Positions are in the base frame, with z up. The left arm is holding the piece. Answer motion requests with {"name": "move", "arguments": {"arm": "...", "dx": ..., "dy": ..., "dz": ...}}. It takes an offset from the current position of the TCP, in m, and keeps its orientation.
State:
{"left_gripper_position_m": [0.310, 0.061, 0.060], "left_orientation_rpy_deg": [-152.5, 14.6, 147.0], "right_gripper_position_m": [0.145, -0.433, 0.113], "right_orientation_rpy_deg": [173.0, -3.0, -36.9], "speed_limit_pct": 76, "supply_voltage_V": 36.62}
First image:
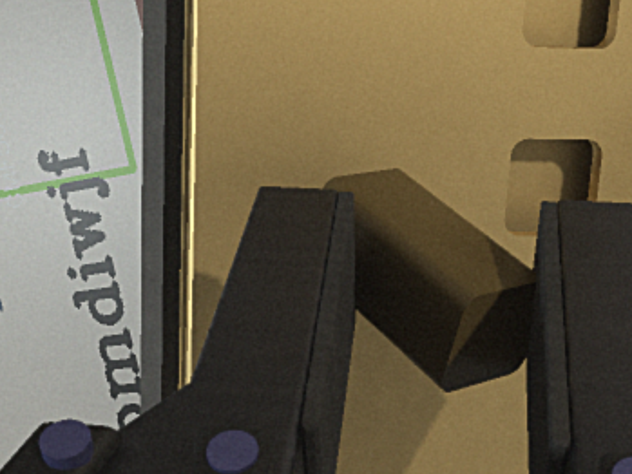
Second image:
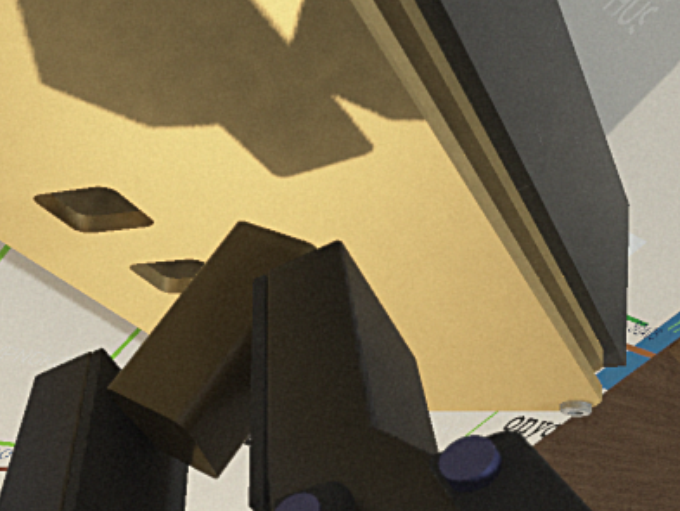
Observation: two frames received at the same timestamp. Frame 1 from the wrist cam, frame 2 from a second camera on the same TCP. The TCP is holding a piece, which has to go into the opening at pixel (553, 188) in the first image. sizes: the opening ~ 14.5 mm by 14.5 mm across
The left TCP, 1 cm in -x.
{"name": "move", "arguments": {"arm": "left", "dx": -0.010, "dy": 0.000, "dz": 0.000}}
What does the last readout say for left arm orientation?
[-152.5, 14.6, 147.0]
